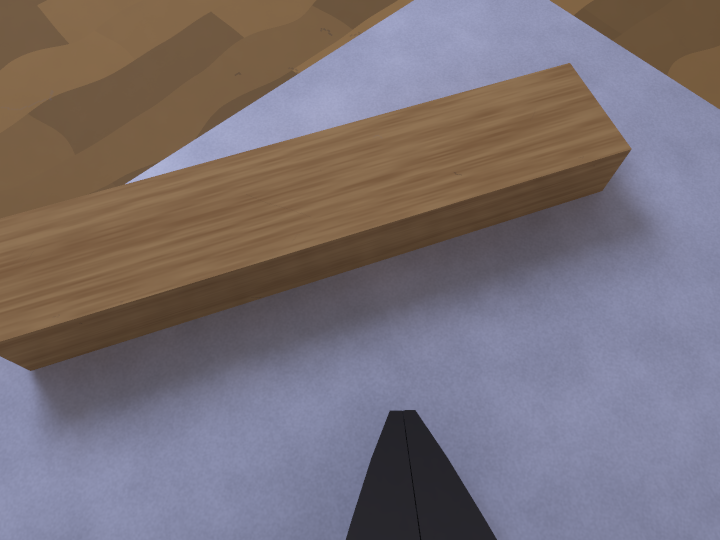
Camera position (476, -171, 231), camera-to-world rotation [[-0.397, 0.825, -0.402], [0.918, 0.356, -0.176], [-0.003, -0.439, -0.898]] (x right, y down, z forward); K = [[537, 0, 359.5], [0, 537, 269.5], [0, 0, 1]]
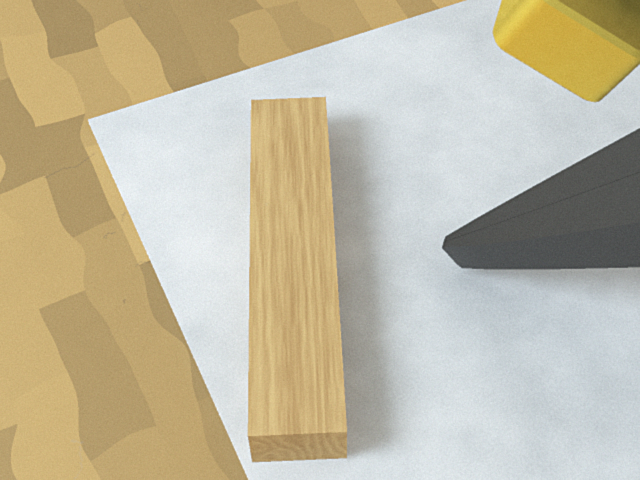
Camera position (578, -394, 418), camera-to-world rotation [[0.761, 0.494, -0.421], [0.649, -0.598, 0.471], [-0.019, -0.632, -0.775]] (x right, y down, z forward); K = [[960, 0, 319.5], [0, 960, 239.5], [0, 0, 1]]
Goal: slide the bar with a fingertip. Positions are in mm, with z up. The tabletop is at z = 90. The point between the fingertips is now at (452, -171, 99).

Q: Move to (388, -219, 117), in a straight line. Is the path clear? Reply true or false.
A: false
